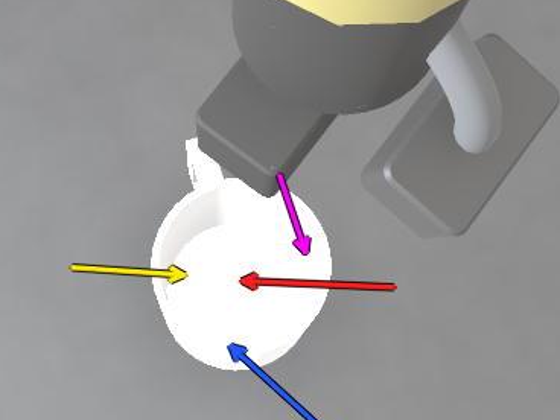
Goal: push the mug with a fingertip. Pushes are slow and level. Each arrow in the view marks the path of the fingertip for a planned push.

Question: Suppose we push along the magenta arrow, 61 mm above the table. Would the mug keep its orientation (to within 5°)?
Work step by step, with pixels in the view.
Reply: The push goes from (279, 175) to (305, 251).
In the view, it goes mostly down.
The center of mass is at (235, 271). Projected to the push's height, it's at (236, 264).
The push's line passes right of the center of mass.
Pushing down, right of the center of mass, turns it clockwise.
Answer: No.
